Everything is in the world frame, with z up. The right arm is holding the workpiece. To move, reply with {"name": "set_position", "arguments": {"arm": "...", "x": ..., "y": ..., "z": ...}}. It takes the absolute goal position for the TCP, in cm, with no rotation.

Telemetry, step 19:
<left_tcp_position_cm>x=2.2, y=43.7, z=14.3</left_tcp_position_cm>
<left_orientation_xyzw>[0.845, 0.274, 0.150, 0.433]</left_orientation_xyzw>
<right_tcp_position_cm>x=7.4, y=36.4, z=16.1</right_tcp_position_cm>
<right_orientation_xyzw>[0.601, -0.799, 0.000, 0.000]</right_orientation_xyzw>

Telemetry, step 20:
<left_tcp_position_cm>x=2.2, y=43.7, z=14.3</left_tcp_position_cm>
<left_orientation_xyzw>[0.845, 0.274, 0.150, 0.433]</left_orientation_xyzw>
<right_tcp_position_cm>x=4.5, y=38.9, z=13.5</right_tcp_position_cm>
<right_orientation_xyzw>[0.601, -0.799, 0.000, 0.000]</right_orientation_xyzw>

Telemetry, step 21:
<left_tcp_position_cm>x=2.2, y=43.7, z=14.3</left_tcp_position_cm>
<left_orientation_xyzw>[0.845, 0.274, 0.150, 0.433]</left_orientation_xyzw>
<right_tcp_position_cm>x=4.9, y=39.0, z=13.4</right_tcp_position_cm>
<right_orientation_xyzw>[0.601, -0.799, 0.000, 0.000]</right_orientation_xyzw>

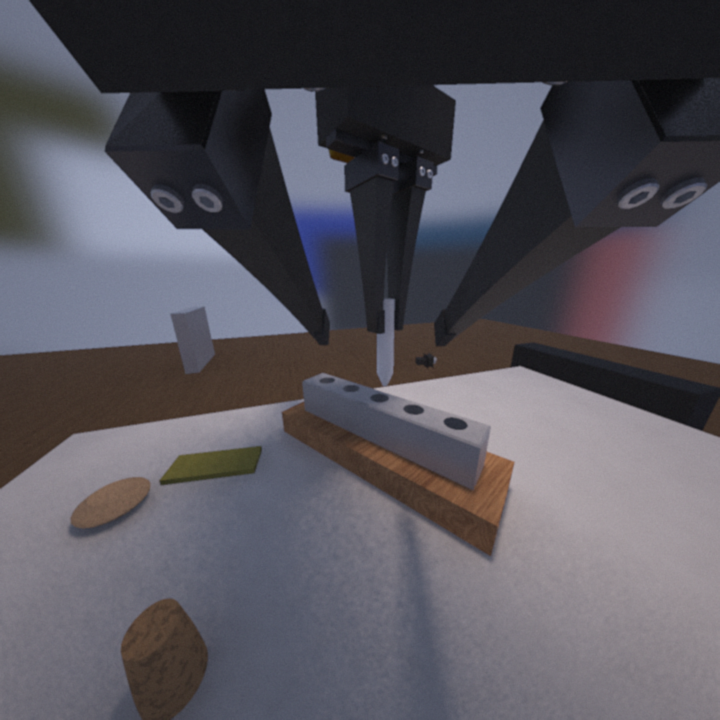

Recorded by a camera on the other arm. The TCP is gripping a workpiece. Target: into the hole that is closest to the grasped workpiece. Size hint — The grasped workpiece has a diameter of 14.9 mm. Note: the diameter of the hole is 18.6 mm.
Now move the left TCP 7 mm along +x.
{"name": "set_position", "arguments": {"arm": "left", "x": 2.9, "y": 43.7, "z": 14.3}}
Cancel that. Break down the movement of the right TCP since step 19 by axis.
x=-2.5, y=2.6, z=-2.7
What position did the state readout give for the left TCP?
x=2.2, y=43.7, z=14.3
